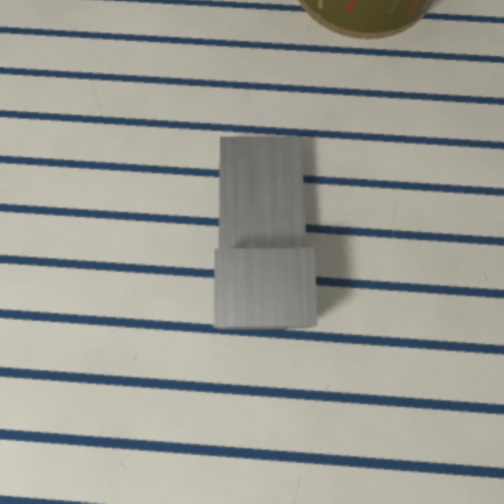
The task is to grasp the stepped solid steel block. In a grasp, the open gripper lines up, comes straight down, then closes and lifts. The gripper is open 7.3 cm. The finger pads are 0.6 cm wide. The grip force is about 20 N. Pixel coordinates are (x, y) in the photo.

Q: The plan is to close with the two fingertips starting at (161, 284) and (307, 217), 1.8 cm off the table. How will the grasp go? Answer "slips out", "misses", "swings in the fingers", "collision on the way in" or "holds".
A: slips out
